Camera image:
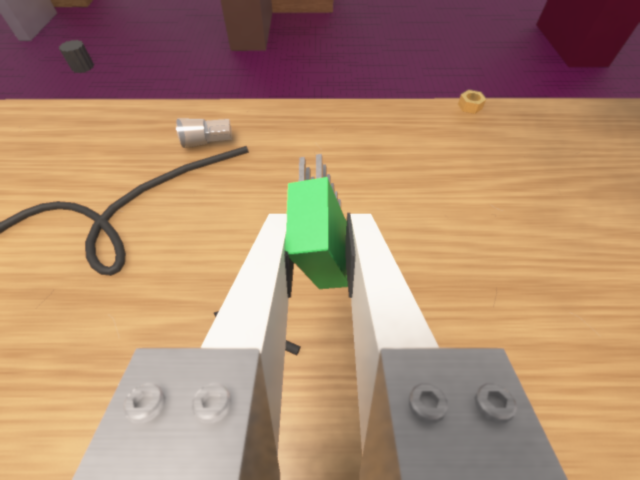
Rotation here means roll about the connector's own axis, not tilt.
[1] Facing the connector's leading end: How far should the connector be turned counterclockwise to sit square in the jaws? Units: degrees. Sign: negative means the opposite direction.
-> +15
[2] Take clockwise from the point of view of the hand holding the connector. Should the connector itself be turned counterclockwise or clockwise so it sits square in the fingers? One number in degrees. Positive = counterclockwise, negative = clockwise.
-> -15
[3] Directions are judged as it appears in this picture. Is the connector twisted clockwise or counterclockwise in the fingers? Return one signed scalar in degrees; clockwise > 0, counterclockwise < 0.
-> -15
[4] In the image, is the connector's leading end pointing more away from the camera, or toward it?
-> away
